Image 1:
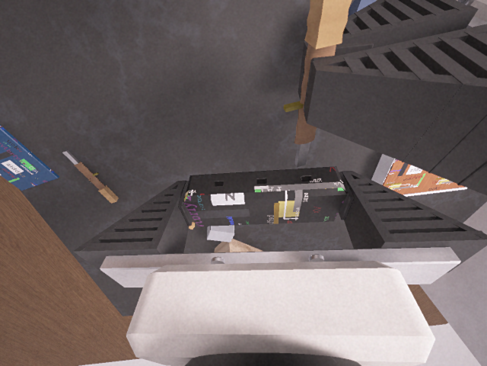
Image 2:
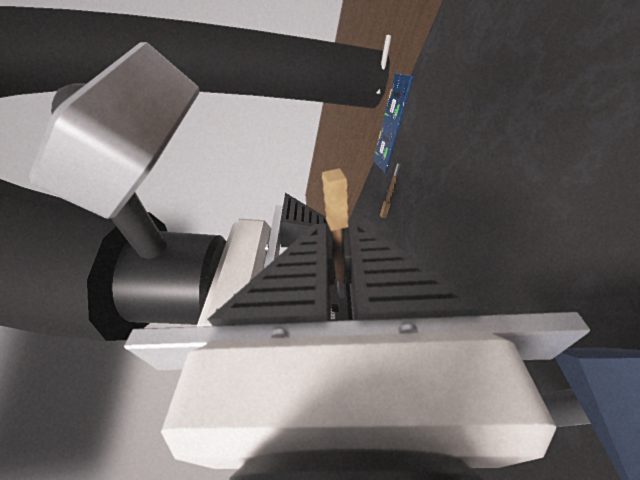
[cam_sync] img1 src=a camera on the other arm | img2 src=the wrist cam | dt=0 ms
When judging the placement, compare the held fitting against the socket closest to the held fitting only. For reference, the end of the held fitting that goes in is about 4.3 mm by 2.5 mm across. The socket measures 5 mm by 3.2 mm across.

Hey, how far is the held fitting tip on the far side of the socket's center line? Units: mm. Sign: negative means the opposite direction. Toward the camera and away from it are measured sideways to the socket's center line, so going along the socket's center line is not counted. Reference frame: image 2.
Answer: 4
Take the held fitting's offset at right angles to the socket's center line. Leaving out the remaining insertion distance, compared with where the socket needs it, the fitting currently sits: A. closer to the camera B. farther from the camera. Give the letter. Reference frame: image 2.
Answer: B
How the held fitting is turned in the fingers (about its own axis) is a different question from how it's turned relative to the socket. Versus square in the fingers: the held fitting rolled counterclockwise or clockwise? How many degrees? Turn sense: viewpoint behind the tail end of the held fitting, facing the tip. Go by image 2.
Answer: Hard to tell from this view: probably between 7.0 degrees clockwise and 22.0 degrees counterclockwise. I'd look again from closer, or from another side.
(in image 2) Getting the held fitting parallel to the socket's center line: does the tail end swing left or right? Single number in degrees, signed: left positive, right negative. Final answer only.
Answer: -2.6
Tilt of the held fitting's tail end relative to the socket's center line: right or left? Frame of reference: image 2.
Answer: Left
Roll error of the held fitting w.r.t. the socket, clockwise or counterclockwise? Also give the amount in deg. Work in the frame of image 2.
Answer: Hard to tell from this view: somewhere between 6.0 degrees counterclockwise and 35.0 degrees counterclockwise. I'd look again from closer, or from another side.
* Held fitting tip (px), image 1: (300, 164)
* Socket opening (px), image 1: (306, 178)
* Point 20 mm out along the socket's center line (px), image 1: (313, 147)
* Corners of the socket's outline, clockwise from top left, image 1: (301, 176), (311, 175), (312, 180), (302, 181)
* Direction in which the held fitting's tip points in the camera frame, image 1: [0.10, 0.59, 0.80]
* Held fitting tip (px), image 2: (341, 294)
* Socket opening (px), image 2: (335, 307)
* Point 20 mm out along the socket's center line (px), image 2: (335, 285)
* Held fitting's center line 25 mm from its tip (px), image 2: (339, 264)
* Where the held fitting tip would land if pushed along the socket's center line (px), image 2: (341, 301)
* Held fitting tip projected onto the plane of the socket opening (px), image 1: (298, 173)
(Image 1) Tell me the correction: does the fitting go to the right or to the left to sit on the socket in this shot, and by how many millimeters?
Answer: To the right, 4 millimeters
